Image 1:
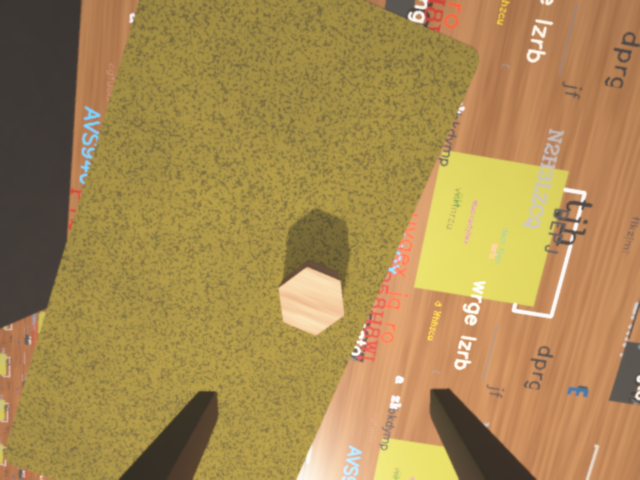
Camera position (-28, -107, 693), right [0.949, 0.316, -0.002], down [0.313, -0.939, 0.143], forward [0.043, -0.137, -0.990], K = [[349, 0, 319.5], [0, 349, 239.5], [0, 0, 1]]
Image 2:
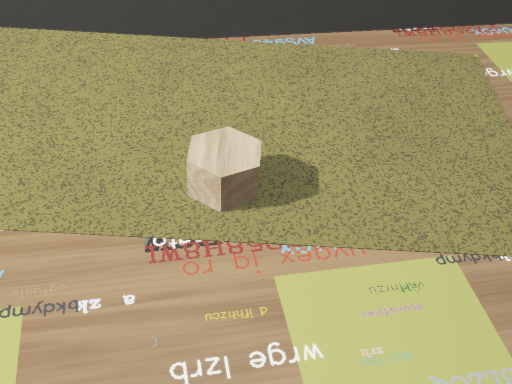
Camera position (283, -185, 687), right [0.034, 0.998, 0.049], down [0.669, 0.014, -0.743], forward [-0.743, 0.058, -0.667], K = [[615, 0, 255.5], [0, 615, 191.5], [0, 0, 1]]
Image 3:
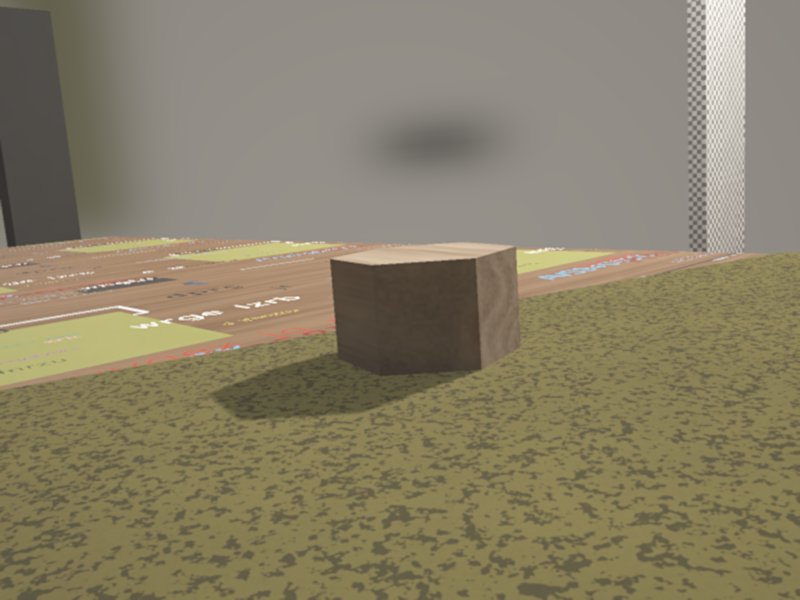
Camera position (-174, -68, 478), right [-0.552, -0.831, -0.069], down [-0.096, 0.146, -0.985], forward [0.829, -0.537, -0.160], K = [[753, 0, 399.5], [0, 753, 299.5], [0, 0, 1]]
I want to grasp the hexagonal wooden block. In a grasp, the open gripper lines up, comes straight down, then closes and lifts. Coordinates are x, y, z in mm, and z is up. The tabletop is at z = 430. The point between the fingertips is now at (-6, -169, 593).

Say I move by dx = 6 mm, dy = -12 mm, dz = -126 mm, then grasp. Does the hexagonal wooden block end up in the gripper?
No.

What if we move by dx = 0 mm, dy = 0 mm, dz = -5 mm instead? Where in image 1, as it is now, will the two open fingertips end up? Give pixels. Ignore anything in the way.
(222, 394) and (424, 391)

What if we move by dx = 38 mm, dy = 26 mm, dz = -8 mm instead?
(357, 354) and (558, 351)

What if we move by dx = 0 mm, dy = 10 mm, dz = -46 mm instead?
(255, 319) and (406, 317)

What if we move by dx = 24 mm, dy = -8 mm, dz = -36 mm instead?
(293, 384) and (449, 382)
